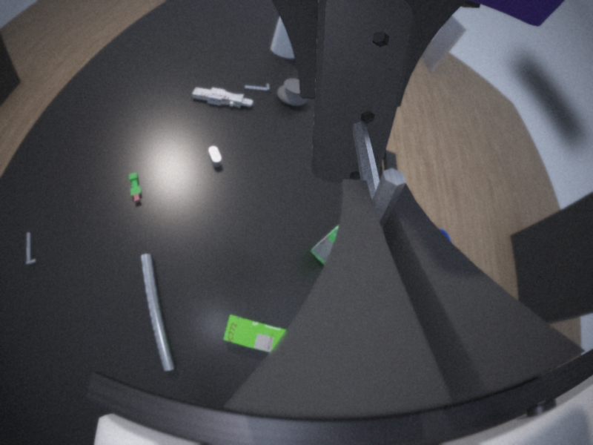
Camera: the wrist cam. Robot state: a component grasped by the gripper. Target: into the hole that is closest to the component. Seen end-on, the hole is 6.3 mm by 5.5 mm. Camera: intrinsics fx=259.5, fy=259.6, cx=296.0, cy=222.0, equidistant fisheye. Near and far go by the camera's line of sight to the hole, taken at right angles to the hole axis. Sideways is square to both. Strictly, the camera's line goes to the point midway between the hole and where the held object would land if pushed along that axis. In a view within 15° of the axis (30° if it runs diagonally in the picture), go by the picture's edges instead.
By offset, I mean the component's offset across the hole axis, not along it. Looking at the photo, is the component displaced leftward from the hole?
Yes
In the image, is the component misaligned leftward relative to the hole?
Yes
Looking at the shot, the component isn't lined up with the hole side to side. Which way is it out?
Left
